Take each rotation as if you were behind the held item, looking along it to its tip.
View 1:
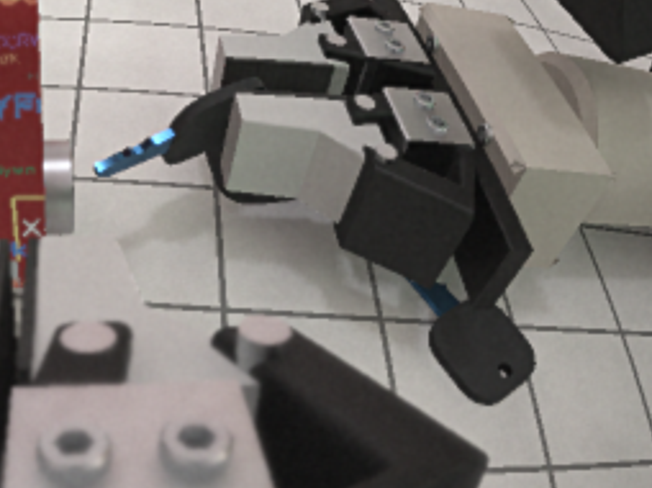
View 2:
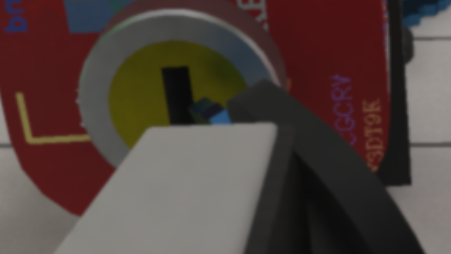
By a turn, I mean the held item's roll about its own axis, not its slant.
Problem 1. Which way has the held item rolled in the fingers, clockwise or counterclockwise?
counterclockwise
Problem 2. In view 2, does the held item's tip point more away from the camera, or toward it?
away
